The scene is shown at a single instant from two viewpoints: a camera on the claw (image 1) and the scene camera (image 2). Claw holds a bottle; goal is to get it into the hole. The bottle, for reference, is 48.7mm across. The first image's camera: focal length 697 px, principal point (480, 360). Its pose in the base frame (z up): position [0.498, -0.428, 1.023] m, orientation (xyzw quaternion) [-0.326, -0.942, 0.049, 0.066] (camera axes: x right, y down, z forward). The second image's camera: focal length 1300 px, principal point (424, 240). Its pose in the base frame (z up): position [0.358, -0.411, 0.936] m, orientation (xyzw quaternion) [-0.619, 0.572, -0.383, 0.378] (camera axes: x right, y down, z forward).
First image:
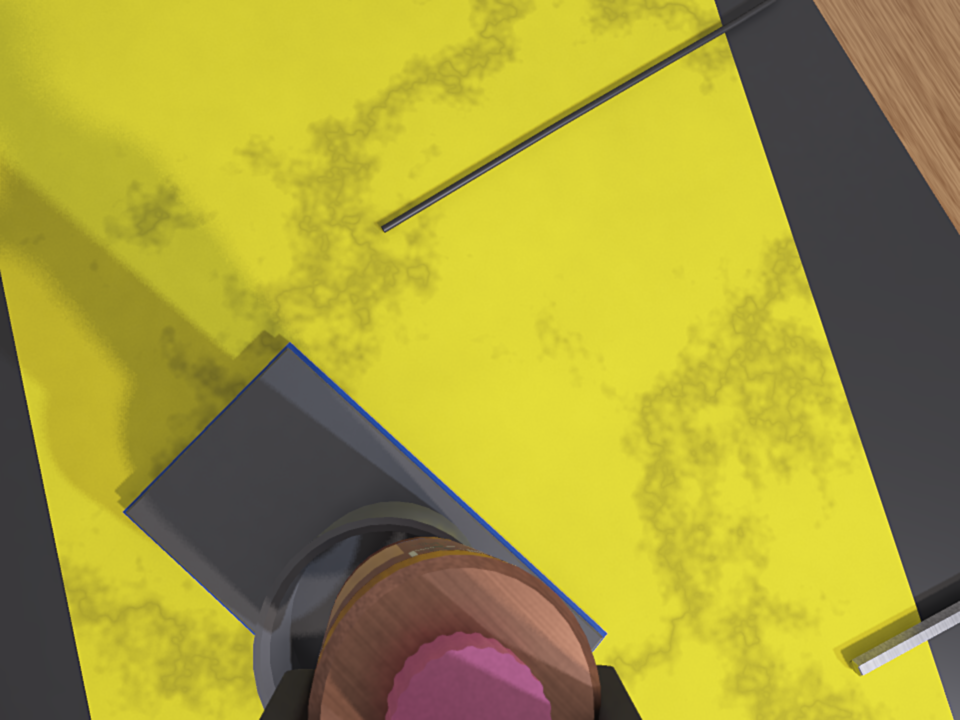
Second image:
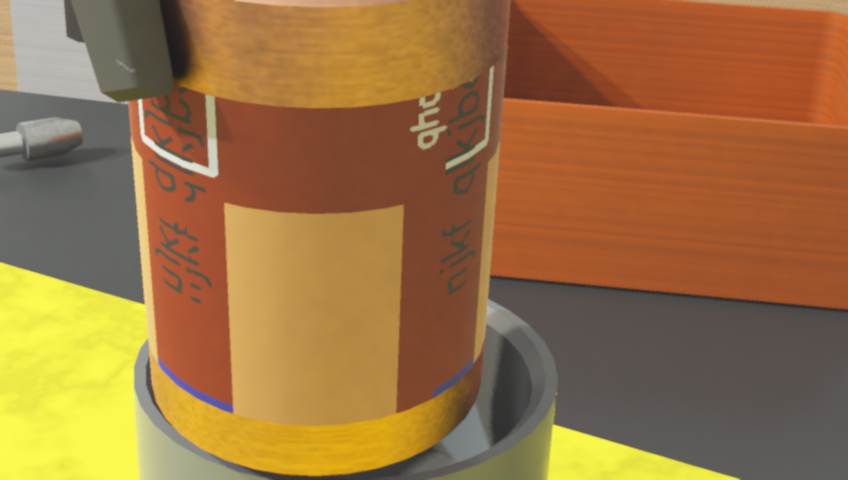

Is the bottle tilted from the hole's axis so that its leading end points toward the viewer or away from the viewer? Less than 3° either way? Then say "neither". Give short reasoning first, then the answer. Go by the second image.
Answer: If it were straight, the bottle would be seen about 59° from end-on
It's seen about 53° from end-on
Its back end leans 59 - 53 = 6° toward the viewer, so its leading end points away from the viewer
So: away

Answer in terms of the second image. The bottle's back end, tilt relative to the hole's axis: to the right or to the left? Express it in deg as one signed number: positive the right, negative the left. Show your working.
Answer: Leading end at (318, 377)
50 mm back along its center line: (317, 68)
If it were straight, that would be at (321, 55)
The difference has a component of 2.7 px to the left
At about 7.61 px/mm, that's 2.7 / 7.61 = 0.4 mm
Its back end leans asin(0.4 / 50) = 0° that way
So: 0

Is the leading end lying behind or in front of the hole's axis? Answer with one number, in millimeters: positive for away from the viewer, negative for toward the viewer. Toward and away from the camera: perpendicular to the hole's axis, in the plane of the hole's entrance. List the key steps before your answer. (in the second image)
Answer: The second image: leading end at (318, 377), hole at (347, 362)
The first image: leading end at (423, 633), hole at (383, 647)
Let g be the gap along the axis, d the offset away from the second image's camera, and s the offset to the right in the second image
s ≈ -4.5 mm
In the second image it looks -2.3 mm out along the axis: 0.86 g + 0.51 d + 0.01 s = -2.3
In the first image it looks -4.5 mm out along the axis: 0.25 g + 0.78 d - 0.57 s = -4.5
Solving: g = 3.4 mm, d = -10.1 mm
So: -10.1

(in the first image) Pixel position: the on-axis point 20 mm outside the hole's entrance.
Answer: (379, 670)

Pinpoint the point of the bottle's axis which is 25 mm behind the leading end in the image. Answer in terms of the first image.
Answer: (433, 653)

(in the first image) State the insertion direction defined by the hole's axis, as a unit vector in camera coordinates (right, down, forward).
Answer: [-0.09, 0.14, 0.99]

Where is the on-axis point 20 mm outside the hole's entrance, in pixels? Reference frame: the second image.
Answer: (349, 248)

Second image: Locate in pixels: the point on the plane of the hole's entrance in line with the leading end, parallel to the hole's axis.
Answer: (318, 396)

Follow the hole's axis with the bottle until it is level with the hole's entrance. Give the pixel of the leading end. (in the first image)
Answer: (423, 630)

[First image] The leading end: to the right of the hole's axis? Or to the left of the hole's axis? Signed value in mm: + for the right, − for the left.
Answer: 10.3

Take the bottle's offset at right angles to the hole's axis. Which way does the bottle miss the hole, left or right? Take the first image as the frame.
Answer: right
